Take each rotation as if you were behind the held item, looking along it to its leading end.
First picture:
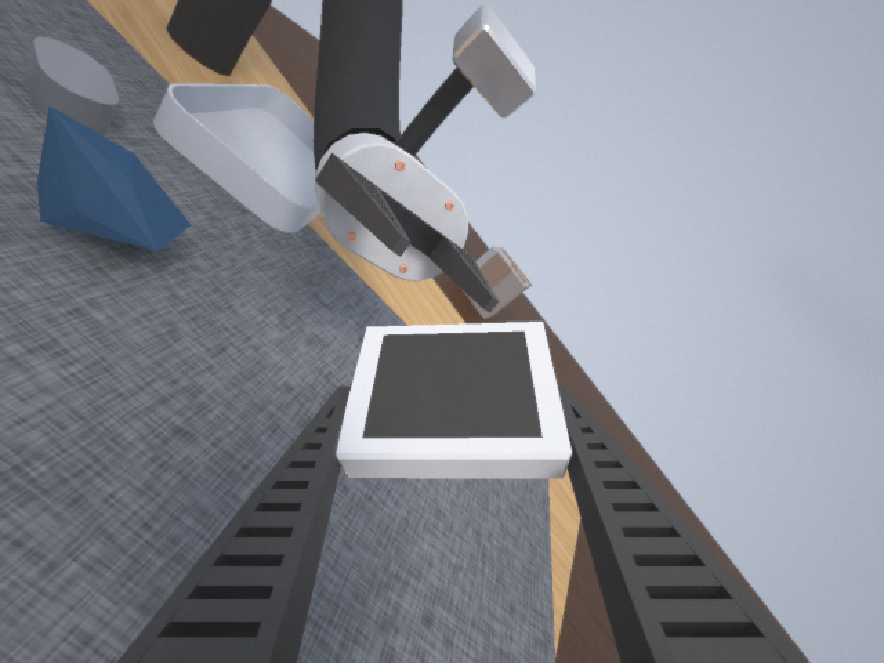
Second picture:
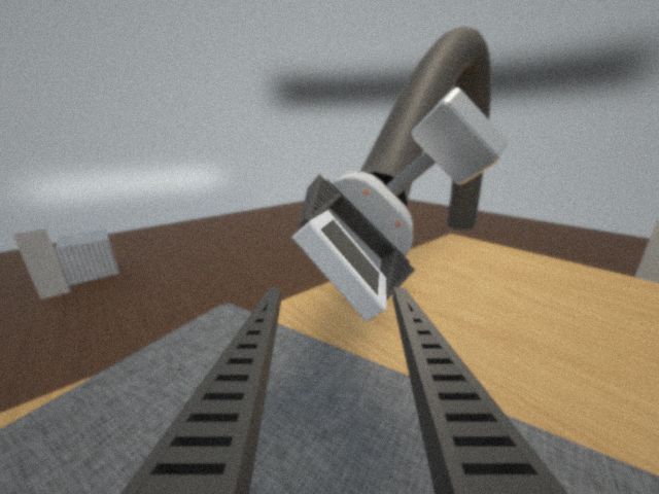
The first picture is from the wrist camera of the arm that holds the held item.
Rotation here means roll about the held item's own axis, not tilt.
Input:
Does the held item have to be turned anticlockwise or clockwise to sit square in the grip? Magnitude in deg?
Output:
4 deg clockwise
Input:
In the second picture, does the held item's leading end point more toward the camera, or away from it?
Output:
Toward
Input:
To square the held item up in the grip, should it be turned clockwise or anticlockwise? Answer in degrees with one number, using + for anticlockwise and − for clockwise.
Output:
-4
